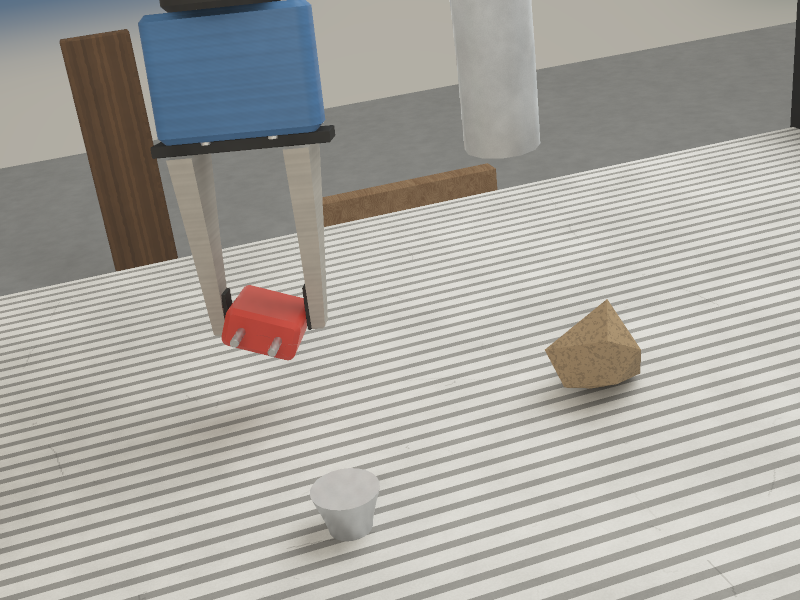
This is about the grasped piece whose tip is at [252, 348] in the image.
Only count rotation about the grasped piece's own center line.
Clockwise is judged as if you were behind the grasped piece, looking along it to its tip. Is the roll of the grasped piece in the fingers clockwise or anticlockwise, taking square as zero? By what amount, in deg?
19.4° anticlockwise
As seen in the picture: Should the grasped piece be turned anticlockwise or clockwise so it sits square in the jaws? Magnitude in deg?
19.4° anticlockwise
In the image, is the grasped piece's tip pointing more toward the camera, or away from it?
toward
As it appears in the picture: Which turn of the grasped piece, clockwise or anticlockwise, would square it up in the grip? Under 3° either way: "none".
anticlockwise
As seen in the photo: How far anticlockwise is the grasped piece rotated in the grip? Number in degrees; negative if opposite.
-19.4
